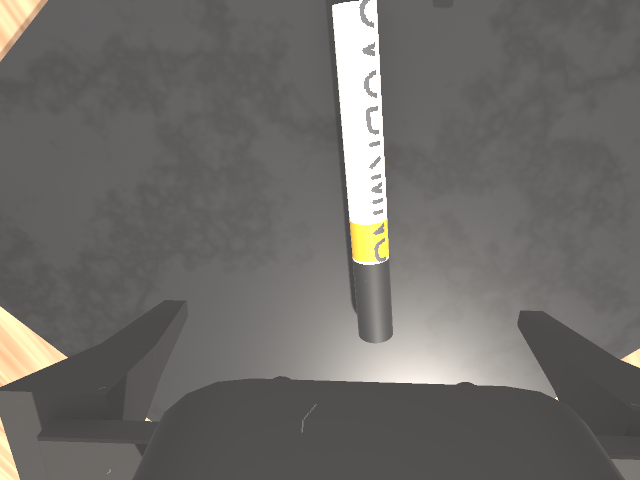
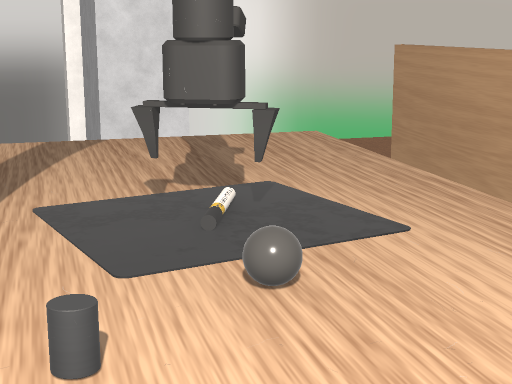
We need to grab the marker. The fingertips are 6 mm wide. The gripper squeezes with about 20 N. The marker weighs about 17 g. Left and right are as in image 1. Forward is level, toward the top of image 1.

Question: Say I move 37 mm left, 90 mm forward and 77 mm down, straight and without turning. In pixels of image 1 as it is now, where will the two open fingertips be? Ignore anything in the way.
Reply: (125, 13) and (391, 20)

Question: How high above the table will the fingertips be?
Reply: -12 mm

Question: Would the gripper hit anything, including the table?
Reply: Yes

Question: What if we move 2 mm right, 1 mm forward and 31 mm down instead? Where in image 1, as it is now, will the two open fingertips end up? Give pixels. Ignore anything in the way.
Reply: (216, 263) and (493, 271)

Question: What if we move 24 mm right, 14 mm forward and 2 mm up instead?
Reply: (259, 271) and (609, 281)

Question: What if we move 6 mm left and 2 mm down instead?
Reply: (170, 303) and (496, 313)

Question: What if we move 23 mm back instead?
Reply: (195, 366) and (507, 375)
